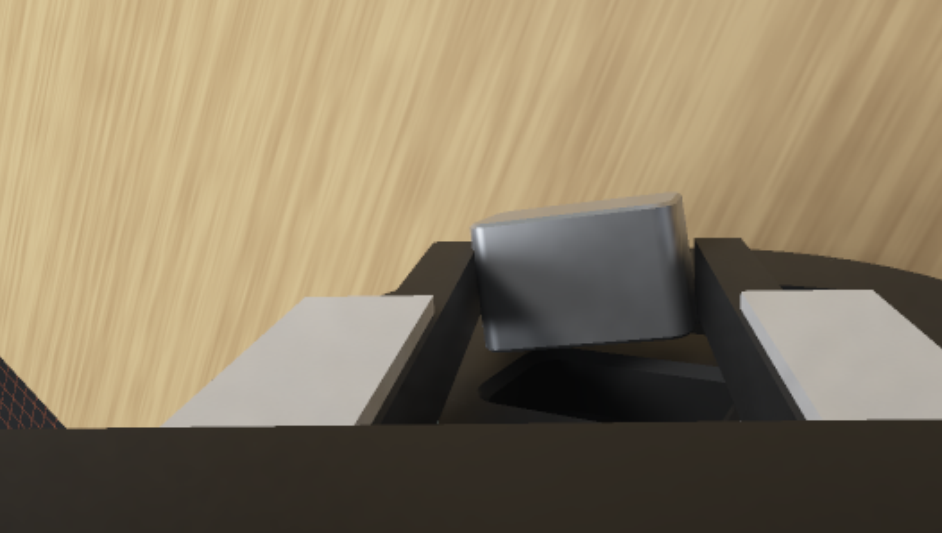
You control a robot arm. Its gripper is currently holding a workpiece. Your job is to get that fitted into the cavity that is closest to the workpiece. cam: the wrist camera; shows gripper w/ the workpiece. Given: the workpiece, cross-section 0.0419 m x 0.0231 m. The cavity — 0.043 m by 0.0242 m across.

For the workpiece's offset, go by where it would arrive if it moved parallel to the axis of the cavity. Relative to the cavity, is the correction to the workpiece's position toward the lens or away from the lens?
Toward the lens

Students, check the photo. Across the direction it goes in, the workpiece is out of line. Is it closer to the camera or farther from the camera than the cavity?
Farther

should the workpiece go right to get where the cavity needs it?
yes

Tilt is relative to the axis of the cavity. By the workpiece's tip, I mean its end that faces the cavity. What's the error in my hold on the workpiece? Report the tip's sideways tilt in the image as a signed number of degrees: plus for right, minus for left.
4.5°

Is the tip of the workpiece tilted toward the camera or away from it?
toward

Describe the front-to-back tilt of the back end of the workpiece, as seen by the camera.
Leaning away from the camera

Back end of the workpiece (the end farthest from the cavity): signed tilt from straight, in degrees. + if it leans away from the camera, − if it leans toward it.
4.7°
